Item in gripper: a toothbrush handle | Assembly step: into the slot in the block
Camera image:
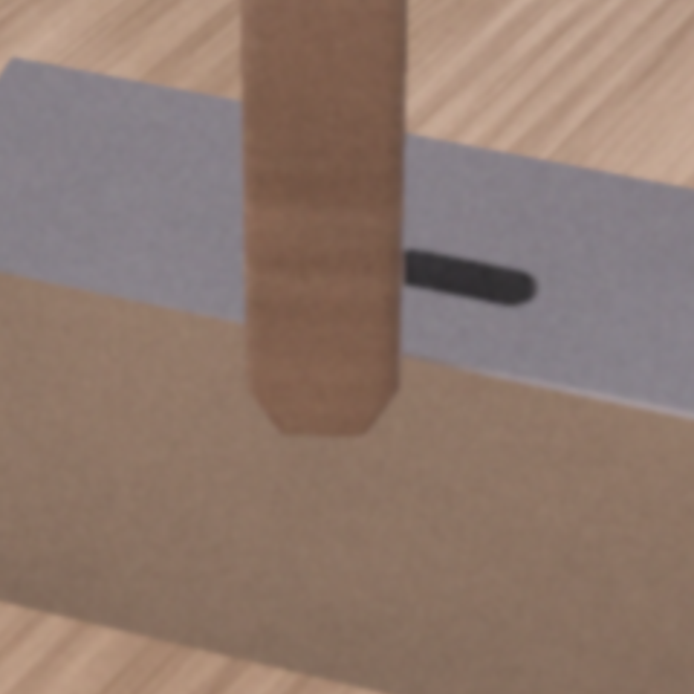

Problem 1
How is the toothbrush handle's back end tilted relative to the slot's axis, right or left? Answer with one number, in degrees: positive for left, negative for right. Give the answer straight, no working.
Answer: -1
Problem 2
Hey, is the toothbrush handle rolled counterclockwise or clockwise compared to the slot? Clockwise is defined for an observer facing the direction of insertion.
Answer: Counterclockwise
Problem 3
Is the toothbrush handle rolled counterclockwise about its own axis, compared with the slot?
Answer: Yes
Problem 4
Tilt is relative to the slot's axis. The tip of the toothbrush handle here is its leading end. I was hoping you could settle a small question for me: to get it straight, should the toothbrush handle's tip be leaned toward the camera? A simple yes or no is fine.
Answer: No
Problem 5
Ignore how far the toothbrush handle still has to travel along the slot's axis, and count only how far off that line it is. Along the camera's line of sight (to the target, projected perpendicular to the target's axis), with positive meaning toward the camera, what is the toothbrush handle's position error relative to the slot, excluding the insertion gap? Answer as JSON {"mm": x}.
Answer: {"mm": 18}
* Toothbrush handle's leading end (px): [322, 427]
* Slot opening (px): [461, 277]
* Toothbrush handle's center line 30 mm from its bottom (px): [323, 82]
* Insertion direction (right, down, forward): [0.00, 0.78, 0.63]
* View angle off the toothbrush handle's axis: 53°
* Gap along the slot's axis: 1 mm
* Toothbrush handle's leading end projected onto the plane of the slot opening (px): [323, 435]
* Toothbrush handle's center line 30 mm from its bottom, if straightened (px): [312, 112]
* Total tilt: 7°
